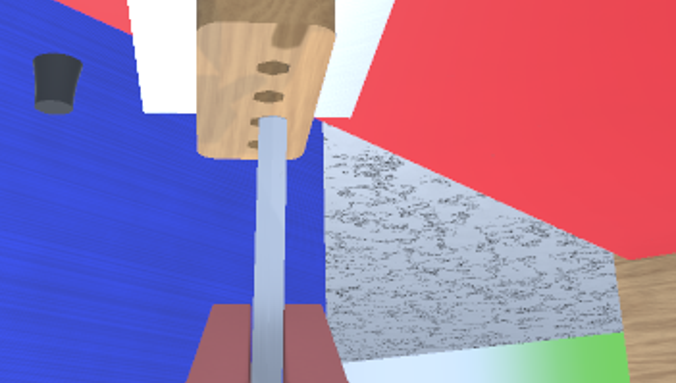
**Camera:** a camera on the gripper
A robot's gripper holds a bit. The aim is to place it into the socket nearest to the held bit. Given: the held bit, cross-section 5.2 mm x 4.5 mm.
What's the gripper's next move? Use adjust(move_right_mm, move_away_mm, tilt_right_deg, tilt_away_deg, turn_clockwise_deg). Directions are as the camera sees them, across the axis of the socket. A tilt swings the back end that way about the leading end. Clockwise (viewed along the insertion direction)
adjust(0.0, -0.1, 1, 0, 3)
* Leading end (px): (273, 120)
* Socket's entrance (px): (273, 68)
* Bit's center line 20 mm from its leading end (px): (270, 240)
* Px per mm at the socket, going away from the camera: 2.5
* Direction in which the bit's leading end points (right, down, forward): [0.02, -0.92, 0.39]
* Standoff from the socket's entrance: 9.2 mm
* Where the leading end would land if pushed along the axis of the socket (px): (273, 68)
